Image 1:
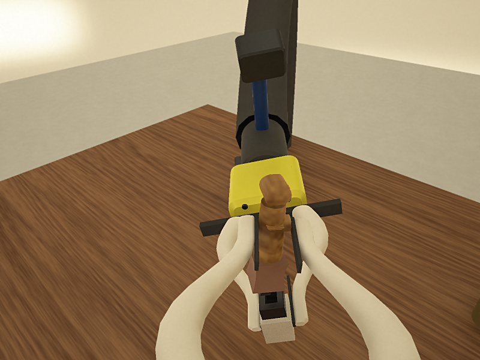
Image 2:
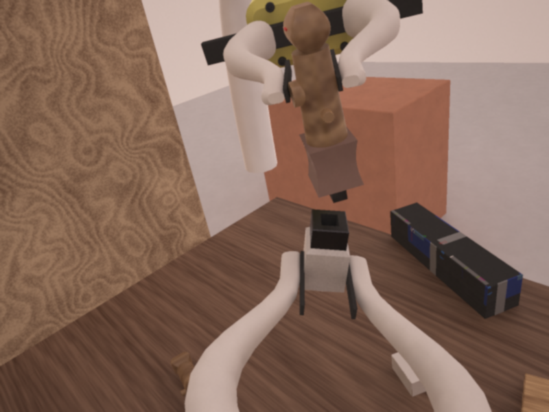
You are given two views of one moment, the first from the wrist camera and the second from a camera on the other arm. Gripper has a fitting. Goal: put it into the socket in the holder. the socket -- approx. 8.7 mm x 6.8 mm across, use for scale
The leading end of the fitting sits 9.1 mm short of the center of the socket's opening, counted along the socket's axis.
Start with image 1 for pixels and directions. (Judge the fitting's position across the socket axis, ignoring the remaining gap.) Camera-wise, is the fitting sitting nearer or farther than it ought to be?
nearer
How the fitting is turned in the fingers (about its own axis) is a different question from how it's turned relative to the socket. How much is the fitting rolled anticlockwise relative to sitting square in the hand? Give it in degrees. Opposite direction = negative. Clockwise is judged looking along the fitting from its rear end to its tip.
11
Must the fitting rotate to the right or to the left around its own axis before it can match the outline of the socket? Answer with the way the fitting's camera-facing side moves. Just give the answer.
left
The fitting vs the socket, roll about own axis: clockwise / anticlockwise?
anticlockwise
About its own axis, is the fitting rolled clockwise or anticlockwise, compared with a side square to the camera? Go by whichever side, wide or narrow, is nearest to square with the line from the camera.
anticlockwise
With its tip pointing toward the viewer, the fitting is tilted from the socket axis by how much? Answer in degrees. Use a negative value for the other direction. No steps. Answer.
1
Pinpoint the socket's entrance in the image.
(270,296)
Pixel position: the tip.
(263,290)
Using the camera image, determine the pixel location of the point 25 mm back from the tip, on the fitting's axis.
(267,254)
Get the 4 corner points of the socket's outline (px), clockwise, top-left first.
(264,291), (276,289), (277,302), (265,303)
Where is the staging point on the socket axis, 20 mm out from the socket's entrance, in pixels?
(263,272)
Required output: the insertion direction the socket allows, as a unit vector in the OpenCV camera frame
[0.23, 0.82, 0.52]
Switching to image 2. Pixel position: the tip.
(338,196)
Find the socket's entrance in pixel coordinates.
(329,219)
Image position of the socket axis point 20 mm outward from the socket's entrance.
(335,173)
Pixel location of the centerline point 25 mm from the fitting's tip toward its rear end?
(327,138)
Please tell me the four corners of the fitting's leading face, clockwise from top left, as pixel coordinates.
(328,193), (342,189), (347,199), (333,203)
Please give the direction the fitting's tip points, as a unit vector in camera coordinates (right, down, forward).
[0.24, 0.81, 0.54]
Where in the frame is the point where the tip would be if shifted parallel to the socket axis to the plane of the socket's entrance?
(335,216)
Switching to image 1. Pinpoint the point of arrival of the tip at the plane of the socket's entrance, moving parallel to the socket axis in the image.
(267,301)
